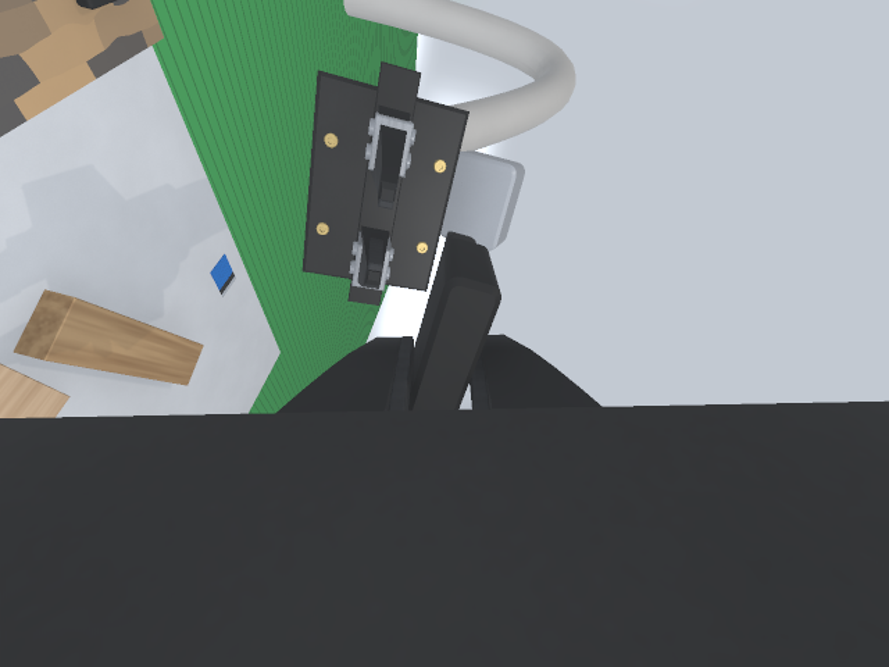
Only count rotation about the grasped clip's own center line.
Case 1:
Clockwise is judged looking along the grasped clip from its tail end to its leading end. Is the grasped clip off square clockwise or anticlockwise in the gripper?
Clockwise
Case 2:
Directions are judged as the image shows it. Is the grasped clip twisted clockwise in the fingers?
Yes
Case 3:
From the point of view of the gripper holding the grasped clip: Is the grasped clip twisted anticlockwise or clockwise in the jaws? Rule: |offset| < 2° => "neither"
Clockwise
